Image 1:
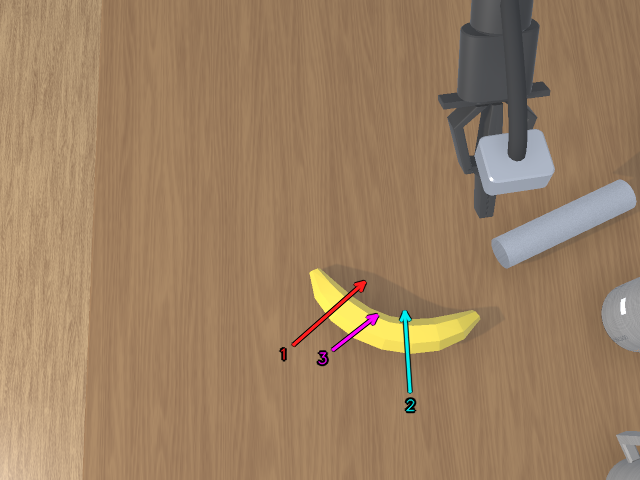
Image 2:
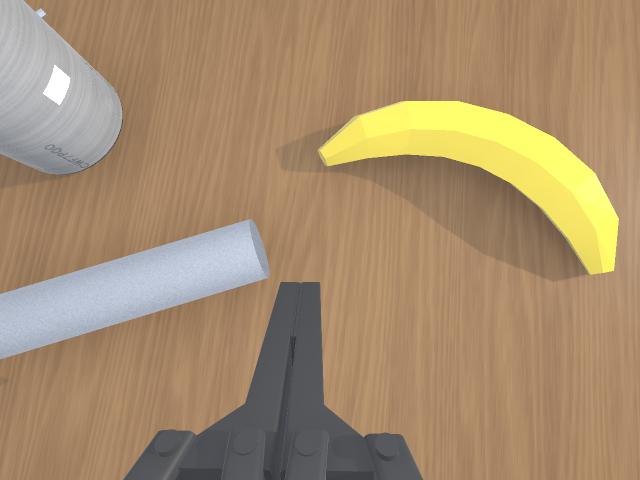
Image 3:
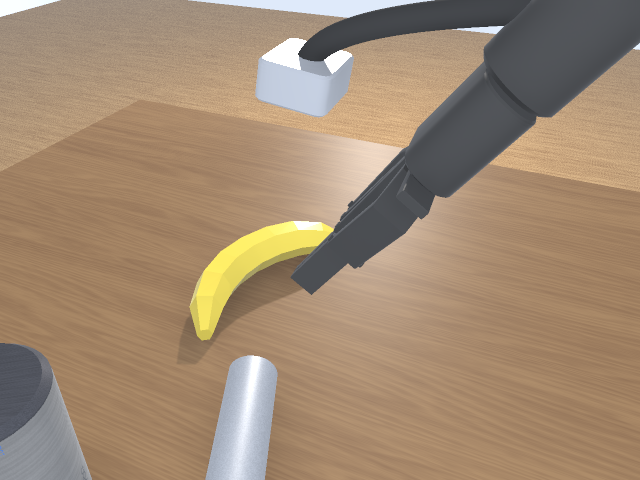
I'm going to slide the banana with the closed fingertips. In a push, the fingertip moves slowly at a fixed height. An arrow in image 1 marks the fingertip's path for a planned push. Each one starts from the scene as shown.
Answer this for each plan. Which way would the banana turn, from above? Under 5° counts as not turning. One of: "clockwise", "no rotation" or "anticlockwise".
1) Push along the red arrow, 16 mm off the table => clockwise
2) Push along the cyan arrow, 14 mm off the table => anticlockwise
